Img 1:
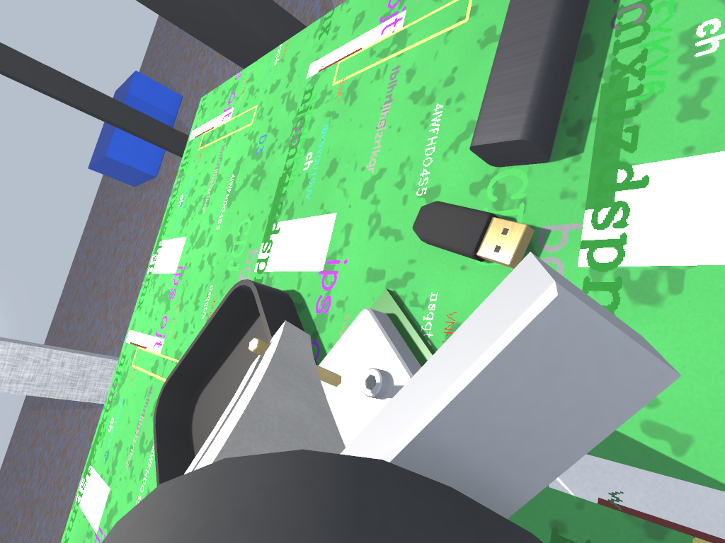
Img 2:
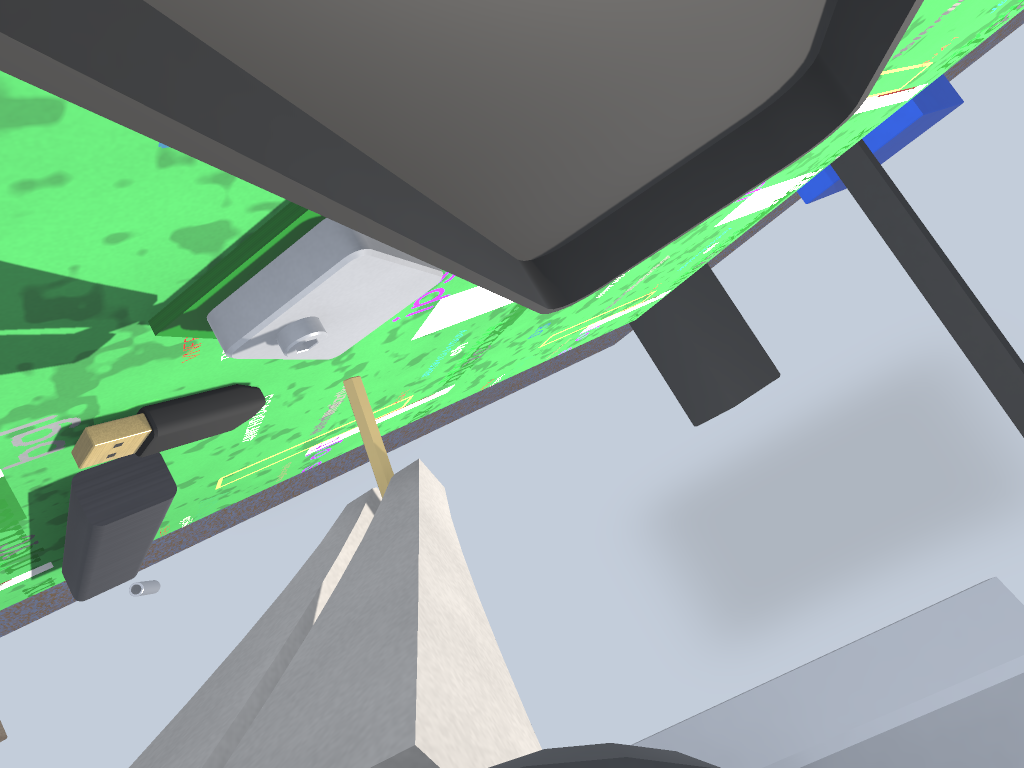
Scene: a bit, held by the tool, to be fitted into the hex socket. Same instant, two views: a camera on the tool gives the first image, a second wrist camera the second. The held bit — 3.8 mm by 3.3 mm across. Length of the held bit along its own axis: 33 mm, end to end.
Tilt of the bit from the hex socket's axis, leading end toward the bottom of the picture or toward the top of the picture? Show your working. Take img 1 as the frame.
Leading end at (337, 380)
30 mm back along its center line: (261, 347)
If it were straight, that would be at (247, 362)
The difference has a component of 17.4 px toward the top of the picture
At about 4.12 px/mm, that's 17.4 / 4.12 = 4.2 mm
Its tail end leans asin(4.2 / 30) = 8° that way, so its leading end points toward the bottom of the picture
Answer: down

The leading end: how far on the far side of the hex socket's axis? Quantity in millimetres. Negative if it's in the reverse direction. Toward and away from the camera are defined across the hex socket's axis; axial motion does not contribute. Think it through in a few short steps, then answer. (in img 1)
Img 1: leading end at (337, 380), hex socket at (370, 382)
Img 2: leading end at (351, 378), hex socket at (306, 345)
Let g be the gap along the axis, d the offset away from img 1's camera, and s the offset downward in img 1
s ≈ 1.4 mm
In img 1 it looks 9.5 mm out along the axis: 0.72 g + 0.69 d = 9.5
In img 2 it looks 4.2 mm across the axis (right is positive): 0.94 d + 0.35 s = 4.2
Solving: g = 9.4 mm, d = 3.9 mm
Answer: 3.9

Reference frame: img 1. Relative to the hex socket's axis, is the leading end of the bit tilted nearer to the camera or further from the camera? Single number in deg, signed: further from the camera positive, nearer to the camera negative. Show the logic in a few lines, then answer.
If it were straight, the bit would be seen about 50° from end-on
It's seen about 43° from end-on
Its tail end leans 50 - 43 = 7° nearer to the camera, so its leading end points further from the camera
Answer: 7

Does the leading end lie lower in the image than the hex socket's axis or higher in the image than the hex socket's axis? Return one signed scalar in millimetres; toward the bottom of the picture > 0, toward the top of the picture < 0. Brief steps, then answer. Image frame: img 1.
Leading end at (337, 380), hex socket at (370, 382)
Gap along the axis ≈ 9.4 mm
Pushed straight in, it lands at (360, 385)
Its miss has a component of 4.9 px toward the bottom of the picture
Scale that way ≈ 3.43 px/mm
Offset = 4.9 / 3.43 = 1.4 mm
Answer: 1.4
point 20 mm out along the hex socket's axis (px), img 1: (318, 371)
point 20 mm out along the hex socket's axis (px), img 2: (358, 439)
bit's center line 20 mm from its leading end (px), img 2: (386, 482)
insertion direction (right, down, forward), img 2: [-0.51, -0.85, 0.14]
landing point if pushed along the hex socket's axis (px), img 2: (327, 335)

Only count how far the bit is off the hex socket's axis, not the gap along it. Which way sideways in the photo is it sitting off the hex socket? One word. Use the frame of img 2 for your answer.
right

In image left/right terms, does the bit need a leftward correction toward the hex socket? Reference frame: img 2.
Yes
